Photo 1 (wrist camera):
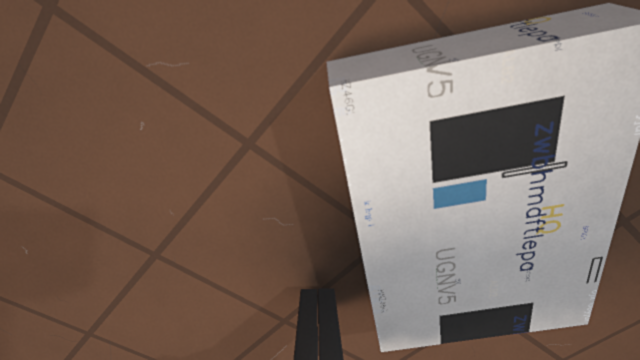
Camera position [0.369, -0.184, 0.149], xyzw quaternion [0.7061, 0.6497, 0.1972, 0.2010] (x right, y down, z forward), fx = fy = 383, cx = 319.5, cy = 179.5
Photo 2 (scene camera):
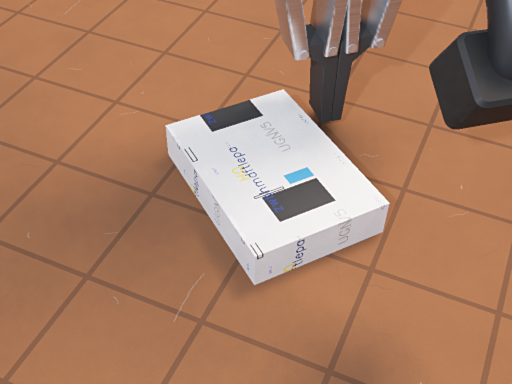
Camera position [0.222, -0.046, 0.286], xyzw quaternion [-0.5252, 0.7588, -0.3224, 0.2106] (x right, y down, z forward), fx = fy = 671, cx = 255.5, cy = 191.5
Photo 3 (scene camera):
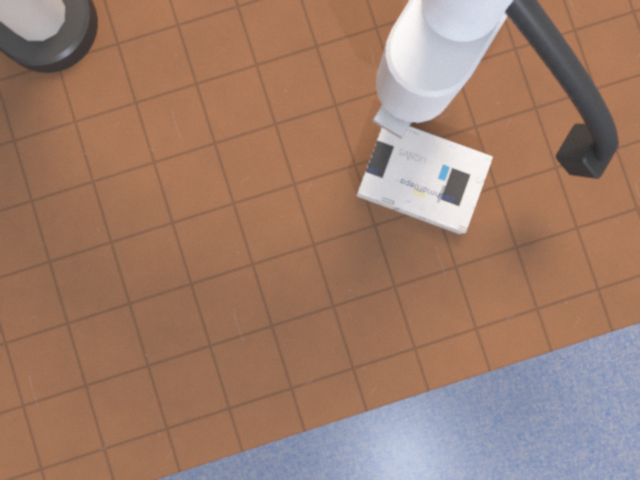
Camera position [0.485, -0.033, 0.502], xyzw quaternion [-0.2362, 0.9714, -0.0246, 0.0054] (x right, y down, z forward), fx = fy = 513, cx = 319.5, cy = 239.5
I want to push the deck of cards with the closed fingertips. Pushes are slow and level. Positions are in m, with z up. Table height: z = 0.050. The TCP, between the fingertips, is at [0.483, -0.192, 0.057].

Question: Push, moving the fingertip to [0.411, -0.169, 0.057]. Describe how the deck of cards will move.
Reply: It slides, and turns clockwise by about 20° (seen from above).
